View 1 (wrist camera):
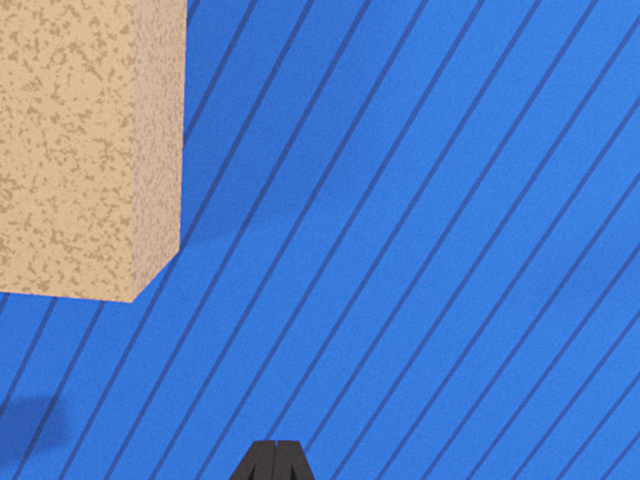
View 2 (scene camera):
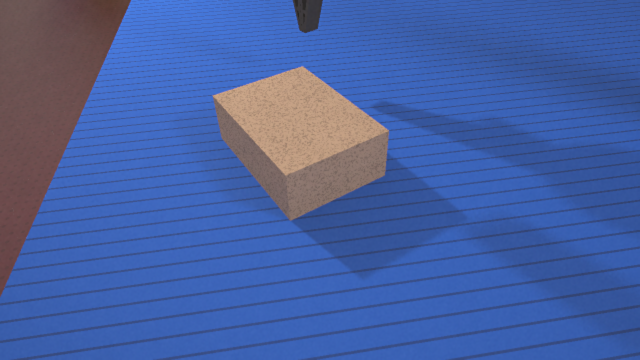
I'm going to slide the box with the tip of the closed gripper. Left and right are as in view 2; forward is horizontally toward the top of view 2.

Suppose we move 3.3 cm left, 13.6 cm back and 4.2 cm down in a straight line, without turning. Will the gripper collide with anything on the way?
Yes
